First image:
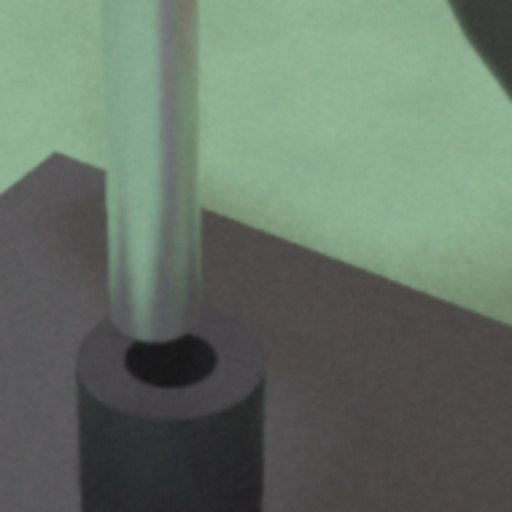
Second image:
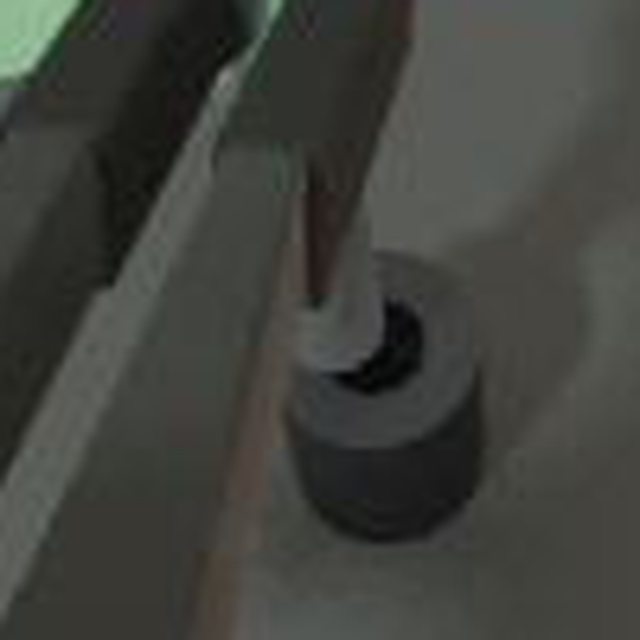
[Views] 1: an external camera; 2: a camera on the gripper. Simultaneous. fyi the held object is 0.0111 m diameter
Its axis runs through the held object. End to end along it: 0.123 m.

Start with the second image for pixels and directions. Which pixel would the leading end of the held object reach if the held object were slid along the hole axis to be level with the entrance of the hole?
[341, 361]
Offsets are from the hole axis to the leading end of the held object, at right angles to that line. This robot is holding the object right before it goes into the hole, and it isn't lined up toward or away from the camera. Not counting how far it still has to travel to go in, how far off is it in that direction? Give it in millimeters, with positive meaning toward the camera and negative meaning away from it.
+0.9 mm
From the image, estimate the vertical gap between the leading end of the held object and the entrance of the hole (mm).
8.9
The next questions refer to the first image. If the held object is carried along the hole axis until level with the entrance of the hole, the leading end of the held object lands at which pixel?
[156, 377]
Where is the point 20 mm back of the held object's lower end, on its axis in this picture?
[153, 187]
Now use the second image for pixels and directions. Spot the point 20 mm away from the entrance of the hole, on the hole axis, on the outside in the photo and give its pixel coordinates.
[362, 269]
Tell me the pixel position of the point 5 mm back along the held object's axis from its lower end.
[330, 309]
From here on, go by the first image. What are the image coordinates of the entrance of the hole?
[170, 359]
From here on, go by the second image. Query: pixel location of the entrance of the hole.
[374, 346]
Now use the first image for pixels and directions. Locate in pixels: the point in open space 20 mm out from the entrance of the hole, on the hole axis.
[169, 230]
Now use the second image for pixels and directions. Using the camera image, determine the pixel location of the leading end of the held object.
[335, 328]
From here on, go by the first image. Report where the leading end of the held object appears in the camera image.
[155, 320]
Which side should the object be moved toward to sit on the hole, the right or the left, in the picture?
right
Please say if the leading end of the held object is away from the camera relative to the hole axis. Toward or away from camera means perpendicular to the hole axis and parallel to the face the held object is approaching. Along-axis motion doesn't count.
No
